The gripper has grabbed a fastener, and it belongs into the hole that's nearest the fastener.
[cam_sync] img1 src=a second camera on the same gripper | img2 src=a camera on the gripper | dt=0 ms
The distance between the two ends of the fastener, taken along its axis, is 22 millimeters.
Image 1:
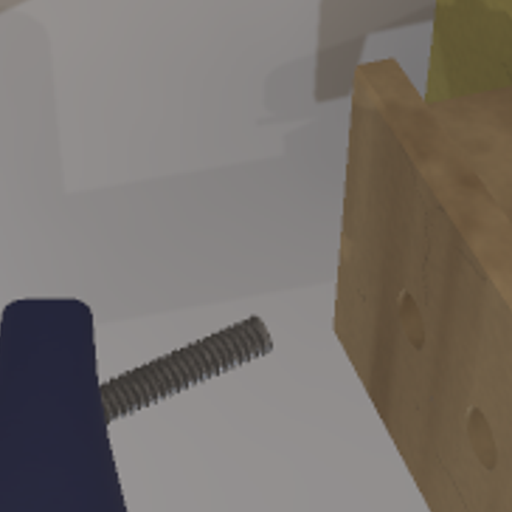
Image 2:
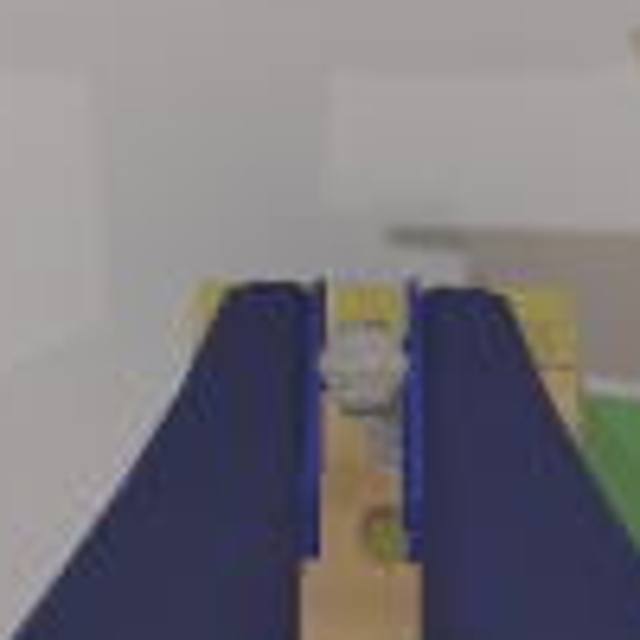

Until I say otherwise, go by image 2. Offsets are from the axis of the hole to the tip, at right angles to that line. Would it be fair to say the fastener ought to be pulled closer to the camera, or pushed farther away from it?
pulled
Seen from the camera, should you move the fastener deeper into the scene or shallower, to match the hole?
Shallower
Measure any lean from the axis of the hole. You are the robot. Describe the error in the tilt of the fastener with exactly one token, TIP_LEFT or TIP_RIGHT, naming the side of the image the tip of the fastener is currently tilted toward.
TIP_RIGHT
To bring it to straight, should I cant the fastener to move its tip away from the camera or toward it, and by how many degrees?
Tip toward the camera, 8°
